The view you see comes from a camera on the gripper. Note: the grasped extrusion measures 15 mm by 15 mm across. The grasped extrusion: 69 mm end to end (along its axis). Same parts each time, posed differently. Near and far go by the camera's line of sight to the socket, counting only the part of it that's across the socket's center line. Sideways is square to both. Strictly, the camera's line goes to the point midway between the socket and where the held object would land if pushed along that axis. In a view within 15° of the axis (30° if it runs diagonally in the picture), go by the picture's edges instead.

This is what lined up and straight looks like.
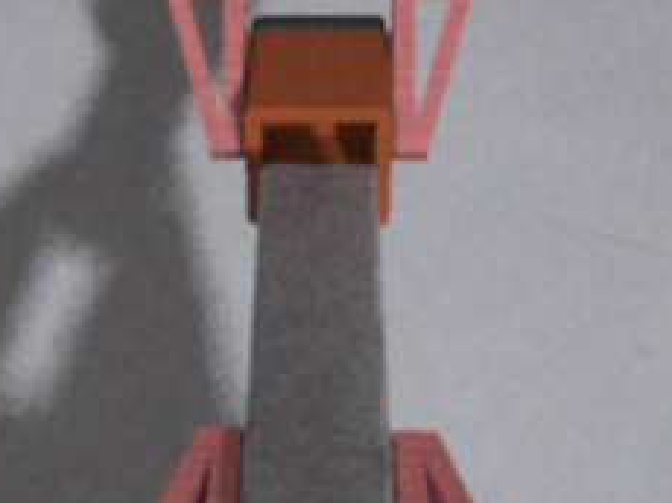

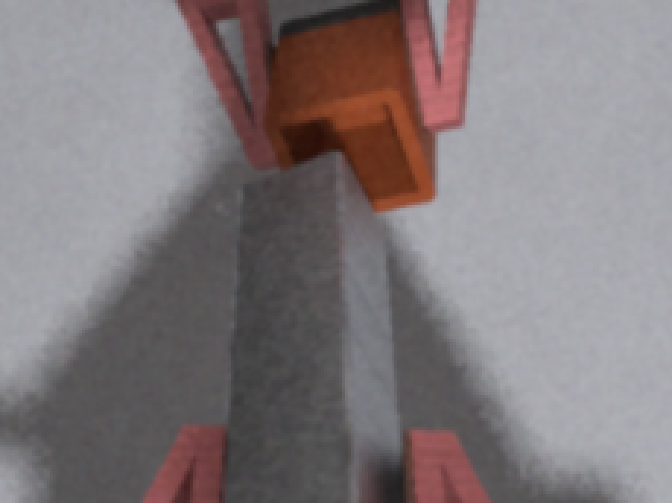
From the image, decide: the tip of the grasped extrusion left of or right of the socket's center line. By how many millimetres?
left, 4 mm

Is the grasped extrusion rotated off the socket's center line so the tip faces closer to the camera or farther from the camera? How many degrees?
farther, 1.9°

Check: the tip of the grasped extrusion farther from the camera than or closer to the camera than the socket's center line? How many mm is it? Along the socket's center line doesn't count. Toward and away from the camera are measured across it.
closer, 1 mm

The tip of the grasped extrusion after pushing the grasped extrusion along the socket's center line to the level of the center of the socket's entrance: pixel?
[318, 152]

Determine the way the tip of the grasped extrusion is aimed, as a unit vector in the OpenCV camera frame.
[0.06, -0.54, 0.84]

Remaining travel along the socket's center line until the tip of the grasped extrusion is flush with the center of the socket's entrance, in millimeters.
13 mm

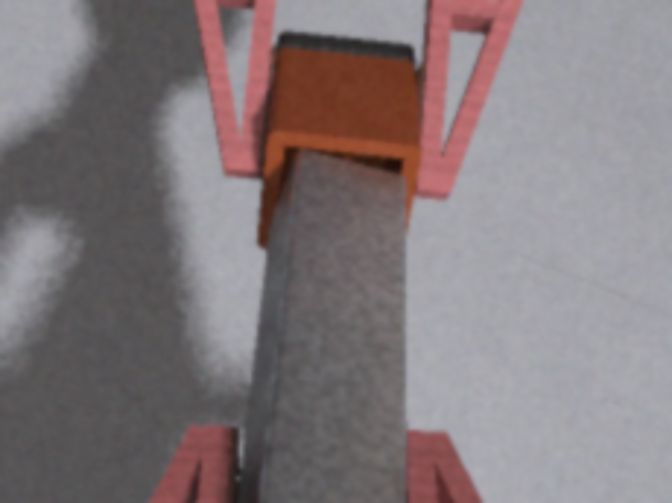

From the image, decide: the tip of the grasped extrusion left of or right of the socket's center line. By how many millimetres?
0 mm

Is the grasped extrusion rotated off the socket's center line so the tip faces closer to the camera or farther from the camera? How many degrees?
closer, 0.7°

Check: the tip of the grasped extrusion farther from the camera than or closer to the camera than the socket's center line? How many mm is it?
0 mm

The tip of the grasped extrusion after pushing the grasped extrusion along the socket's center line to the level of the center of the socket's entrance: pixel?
[336, 200]

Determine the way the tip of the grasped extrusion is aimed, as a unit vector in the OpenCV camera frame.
[0.12, -0.56, 0.82]

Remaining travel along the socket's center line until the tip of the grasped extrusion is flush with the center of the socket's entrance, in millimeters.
1 mm

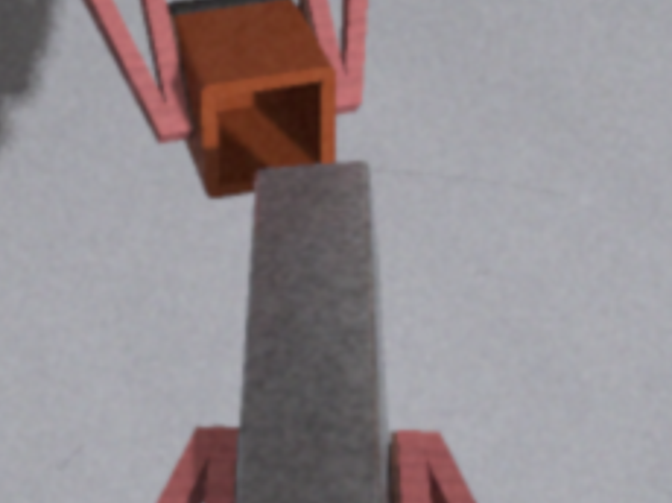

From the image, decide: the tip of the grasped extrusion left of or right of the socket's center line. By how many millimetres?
right, 1 mm

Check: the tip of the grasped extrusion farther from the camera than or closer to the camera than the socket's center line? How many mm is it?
closer, 1 mm

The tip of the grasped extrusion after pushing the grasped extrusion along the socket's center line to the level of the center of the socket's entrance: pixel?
[275, 125]

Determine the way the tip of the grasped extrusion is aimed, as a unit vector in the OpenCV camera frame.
[0.08, -0.54, 0.84]

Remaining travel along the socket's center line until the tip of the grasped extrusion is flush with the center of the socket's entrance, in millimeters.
21 mm

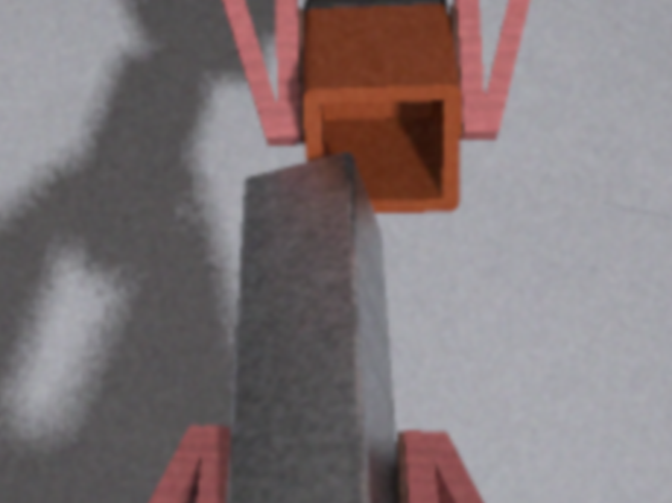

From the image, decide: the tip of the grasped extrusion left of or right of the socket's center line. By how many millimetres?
left, 9 mm

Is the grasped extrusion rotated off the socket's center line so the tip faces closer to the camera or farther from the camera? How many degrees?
closer, 0.4°

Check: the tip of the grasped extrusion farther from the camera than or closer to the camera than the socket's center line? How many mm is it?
farther, 8 mm

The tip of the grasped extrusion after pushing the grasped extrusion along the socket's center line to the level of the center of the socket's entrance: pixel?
[313, 201]

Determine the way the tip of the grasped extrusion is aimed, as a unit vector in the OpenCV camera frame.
[0.07, -0.55, 0.83]

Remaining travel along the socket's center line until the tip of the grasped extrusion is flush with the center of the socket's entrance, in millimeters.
1 mm

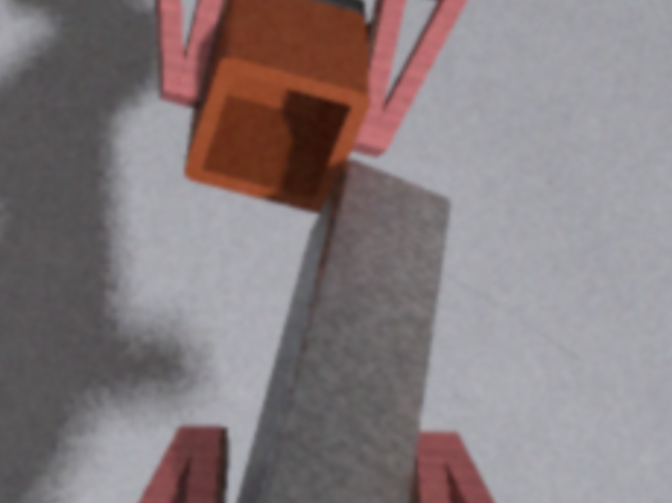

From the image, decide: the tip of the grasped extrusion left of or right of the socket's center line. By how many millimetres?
right, 13 mm

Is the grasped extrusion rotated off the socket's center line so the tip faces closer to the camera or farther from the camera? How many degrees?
farther, 1.5°

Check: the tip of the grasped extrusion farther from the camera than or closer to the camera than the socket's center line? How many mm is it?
farther, 12 mm

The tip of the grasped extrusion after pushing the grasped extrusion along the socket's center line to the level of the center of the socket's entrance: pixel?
[378, 213]

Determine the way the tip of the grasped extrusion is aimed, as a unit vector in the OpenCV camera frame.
[0.23, -0.51, 0.83]

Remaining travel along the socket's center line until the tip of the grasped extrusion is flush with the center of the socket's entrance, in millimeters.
1 mm

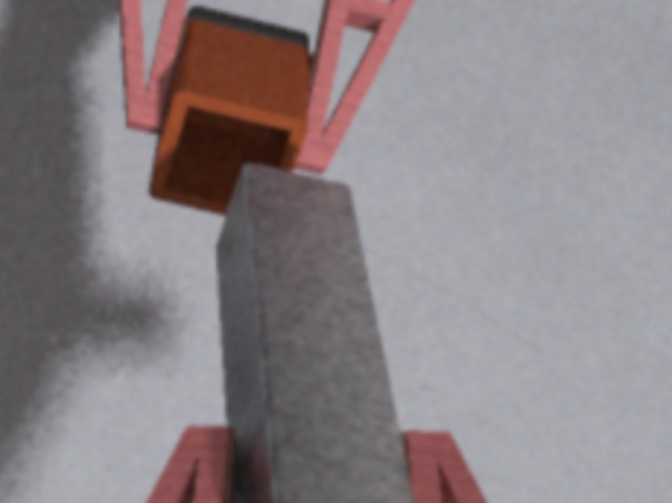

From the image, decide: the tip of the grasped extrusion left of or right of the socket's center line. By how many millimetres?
right, 8 mm

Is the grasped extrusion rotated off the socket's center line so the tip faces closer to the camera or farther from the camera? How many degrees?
farther, 2.2°

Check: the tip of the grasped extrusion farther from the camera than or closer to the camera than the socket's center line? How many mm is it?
closer, 5 mm

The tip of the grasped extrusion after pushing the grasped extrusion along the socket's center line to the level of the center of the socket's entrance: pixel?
[285, 134]

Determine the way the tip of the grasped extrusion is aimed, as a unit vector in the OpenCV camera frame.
[-0.02, -0.51, 0.86]

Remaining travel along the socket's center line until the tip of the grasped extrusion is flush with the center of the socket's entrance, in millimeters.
20 mm

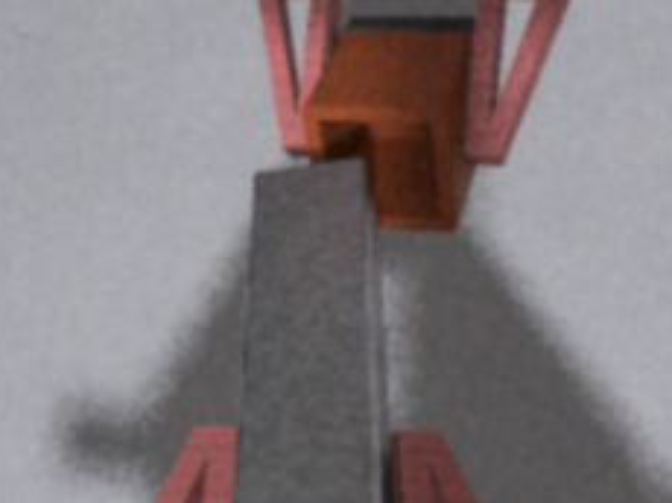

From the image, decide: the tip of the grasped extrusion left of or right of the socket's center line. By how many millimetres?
left, 5 mm

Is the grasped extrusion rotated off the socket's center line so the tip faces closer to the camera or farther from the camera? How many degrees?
farther, 5.1°

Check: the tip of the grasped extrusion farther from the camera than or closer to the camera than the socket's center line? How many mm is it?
farther, 3 mm

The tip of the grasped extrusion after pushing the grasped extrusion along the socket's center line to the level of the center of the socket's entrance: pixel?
[337, 167]

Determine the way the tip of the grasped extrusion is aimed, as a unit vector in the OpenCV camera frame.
[0.08, -0.54, 0.84]

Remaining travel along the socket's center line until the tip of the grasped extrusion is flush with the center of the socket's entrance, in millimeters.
10 mm
